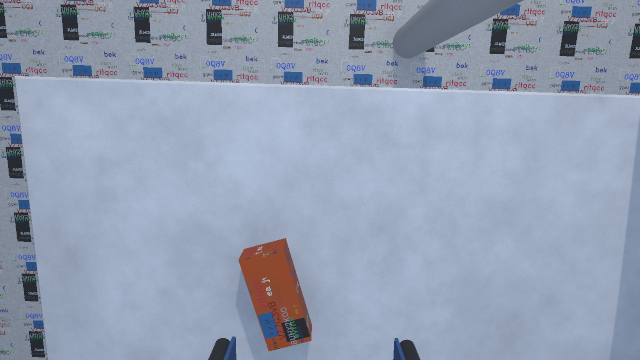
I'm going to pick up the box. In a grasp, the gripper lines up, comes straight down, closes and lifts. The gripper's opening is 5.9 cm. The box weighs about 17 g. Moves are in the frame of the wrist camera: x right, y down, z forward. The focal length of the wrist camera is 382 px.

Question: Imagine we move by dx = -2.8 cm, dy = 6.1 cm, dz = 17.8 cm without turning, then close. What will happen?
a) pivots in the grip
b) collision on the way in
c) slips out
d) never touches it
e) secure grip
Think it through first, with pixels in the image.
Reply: Open fingertips: [249, 332] and [319, 332]
Their height above the table: 0.7 cm
Way in: clear.
The fingers overlap it by 1.7 cm from their tips.
Width at the pads: 3.7 cm
Once gripped, the pads press on it about 5° from head-on.
Weight: about 17 g
Center of mass: [277, 294], 3.7 cm horizontally from the middle of where it's gripped
The pads can hold that.
Answer: e

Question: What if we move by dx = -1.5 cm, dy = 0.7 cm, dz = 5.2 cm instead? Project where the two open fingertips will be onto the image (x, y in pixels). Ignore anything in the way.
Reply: [229, 324] and [343, 325]

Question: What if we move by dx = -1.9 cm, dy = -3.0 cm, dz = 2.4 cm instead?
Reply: [206, 264] and [340, 266]

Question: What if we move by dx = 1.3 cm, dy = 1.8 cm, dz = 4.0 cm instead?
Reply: [281, 356] and [403, 358]
